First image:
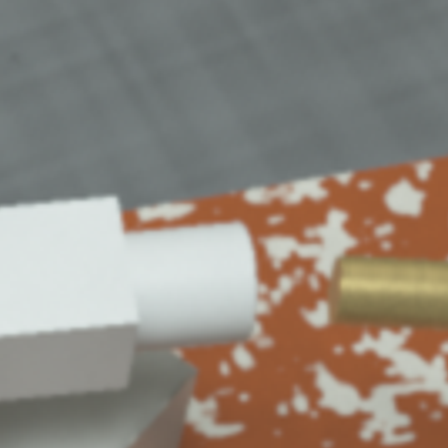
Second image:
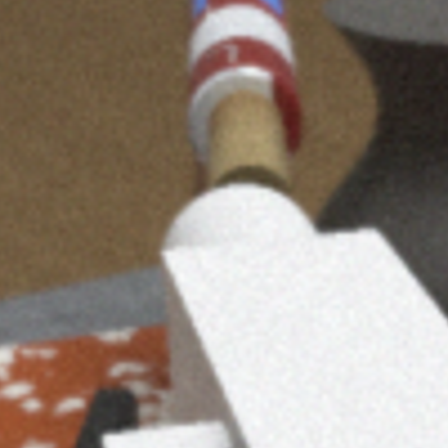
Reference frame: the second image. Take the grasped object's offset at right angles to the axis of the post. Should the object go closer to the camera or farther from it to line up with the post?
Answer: Closer

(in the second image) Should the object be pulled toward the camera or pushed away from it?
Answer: pulled

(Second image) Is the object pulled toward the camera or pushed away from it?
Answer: pushed

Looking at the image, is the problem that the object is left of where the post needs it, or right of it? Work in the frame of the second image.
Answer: It's left of it.

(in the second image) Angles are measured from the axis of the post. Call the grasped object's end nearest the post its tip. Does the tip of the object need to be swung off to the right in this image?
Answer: Yes.

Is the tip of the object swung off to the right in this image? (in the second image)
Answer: No.
